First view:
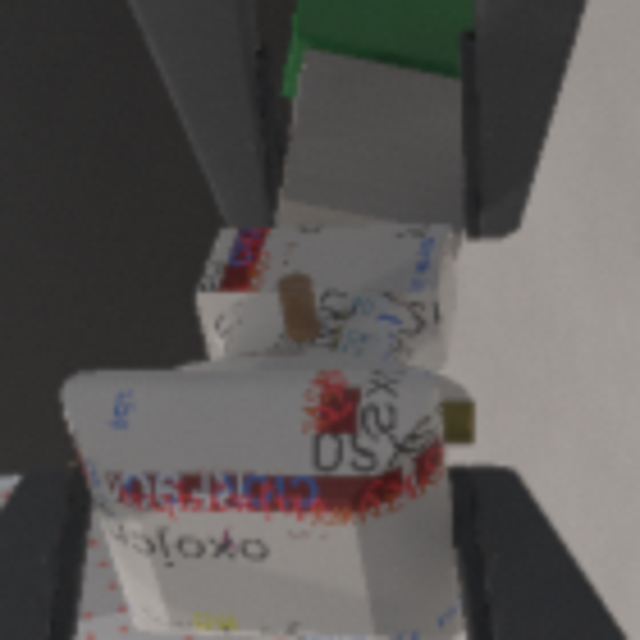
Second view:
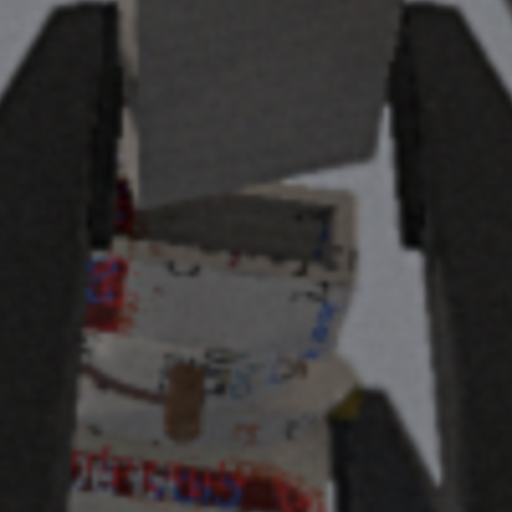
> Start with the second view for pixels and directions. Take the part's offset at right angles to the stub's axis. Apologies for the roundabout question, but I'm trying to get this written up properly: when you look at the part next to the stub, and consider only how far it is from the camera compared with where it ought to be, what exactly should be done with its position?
Move it farther from the camera
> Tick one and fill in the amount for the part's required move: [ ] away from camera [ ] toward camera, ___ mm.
Away from camera, 2.4 mm
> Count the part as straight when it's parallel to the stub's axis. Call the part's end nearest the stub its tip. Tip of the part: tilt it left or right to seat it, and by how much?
Left by 5°
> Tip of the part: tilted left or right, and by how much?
Right by 5°
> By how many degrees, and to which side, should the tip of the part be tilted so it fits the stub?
5° to the left
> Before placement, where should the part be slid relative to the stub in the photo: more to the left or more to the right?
It should be slid more to the right.
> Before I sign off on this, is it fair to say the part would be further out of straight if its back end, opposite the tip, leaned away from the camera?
No
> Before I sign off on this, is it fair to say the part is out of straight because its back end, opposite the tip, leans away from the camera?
No
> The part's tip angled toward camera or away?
away
